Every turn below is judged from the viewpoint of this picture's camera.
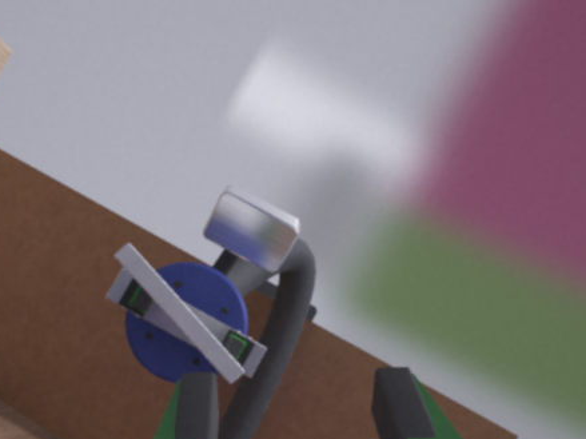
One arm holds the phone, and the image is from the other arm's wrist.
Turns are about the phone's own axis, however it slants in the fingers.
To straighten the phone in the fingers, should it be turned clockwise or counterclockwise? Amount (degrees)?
Counterclockwise, 19°
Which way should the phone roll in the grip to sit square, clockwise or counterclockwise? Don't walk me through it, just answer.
Counterclockwise
